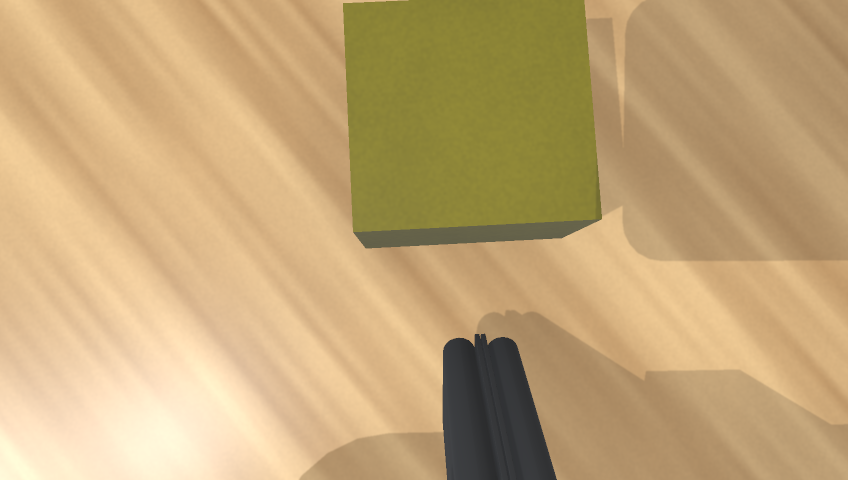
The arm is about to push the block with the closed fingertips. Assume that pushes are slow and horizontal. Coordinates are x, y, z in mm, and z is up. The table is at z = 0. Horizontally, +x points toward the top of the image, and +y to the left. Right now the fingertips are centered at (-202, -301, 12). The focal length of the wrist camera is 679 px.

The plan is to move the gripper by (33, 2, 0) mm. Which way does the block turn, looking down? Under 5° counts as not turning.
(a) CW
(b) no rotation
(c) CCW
b

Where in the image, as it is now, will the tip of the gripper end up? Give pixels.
(465, 170)

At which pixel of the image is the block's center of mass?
(463, 133)

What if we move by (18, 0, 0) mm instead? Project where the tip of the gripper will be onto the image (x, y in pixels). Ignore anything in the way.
(477, 264)

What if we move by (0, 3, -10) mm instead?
(457, 376)
